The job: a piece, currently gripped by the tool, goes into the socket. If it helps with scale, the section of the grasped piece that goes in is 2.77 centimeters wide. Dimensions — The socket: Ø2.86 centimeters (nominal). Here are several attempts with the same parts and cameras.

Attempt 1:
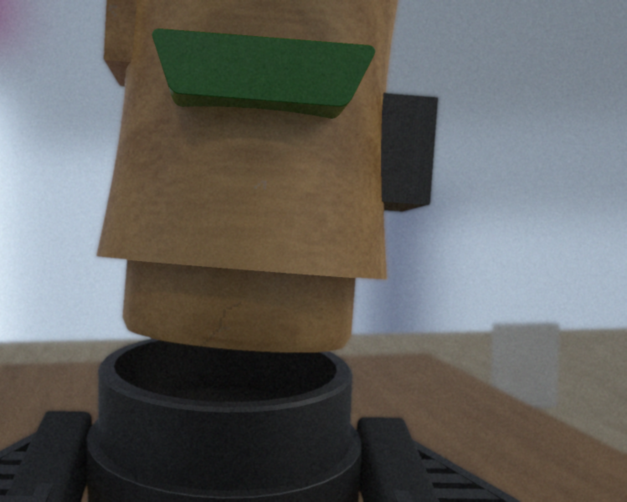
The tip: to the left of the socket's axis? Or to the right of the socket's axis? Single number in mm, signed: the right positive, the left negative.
+1.2

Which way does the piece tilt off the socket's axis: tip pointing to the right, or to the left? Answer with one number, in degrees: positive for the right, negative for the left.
-3

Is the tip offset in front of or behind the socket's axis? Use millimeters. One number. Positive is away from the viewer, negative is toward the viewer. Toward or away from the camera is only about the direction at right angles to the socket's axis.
-5.1
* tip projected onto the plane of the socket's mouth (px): (234, 375)
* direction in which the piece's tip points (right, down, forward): [-0.08, 1.00, -0.01]

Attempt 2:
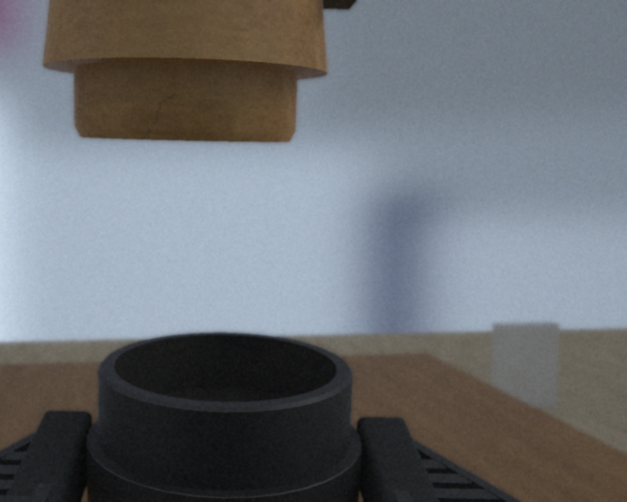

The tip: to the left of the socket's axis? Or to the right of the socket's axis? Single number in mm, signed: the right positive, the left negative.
-5.5

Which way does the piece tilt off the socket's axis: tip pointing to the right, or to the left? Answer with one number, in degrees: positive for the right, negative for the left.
0

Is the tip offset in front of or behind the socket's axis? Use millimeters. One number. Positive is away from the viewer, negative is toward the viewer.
+1.9
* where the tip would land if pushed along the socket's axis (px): (183, 358)
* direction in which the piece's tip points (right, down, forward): [-0.02, 0.99, 0.17]

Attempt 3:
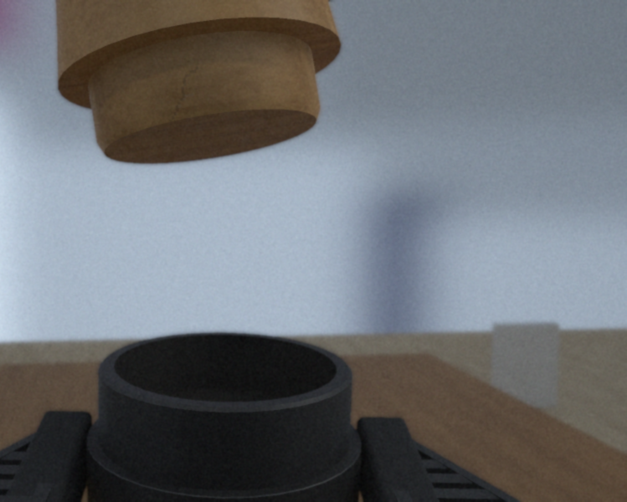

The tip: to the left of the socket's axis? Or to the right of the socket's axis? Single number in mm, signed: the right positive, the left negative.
-2.3

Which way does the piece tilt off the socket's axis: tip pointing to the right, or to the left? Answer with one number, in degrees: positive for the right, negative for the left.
+10

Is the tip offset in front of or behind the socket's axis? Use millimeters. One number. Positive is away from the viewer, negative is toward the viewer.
-0.5
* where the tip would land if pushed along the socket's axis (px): (207, 364)
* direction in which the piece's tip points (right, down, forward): [0.15, 0.99, -0.05]
